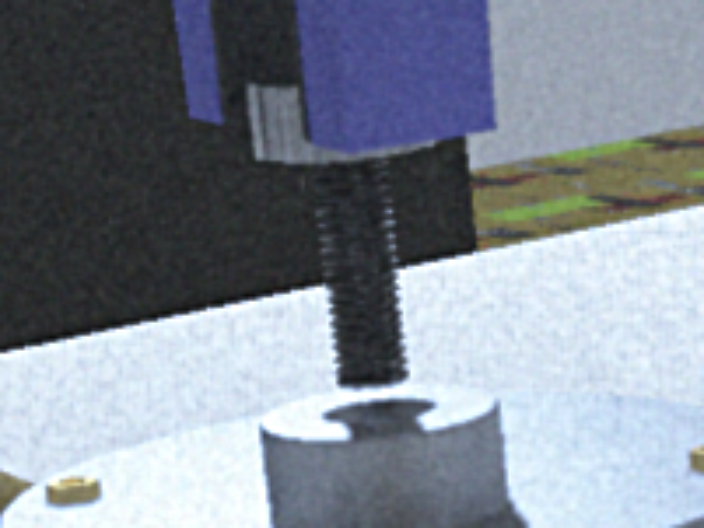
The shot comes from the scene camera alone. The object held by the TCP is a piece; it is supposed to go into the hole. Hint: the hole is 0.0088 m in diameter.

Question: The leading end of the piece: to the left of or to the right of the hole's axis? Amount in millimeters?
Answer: 0.3 mm left
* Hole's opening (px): (379,410)
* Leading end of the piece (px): (372,382)
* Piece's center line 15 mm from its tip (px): (357,240)
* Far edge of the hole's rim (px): (378,401)
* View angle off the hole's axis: 78°
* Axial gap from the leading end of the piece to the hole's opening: 3.1 mm
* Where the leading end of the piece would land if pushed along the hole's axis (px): (375,411)
